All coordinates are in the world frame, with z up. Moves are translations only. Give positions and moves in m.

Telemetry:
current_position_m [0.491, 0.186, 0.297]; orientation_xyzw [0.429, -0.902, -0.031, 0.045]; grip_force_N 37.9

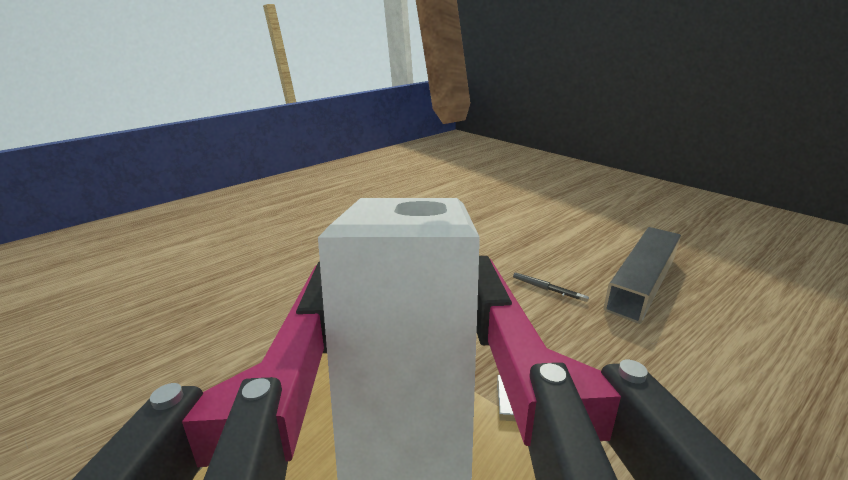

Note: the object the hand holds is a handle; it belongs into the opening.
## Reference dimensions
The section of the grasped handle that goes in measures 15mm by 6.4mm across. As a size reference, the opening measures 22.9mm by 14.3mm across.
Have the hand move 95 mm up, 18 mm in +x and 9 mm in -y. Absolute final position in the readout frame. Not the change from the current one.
[0.509, 0.177, 0.392]
